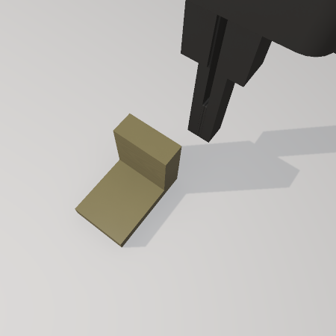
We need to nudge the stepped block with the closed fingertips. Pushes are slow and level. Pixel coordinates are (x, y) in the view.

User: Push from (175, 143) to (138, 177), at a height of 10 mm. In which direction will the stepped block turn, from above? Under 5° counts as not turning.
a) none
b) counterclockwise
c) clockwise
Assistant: a
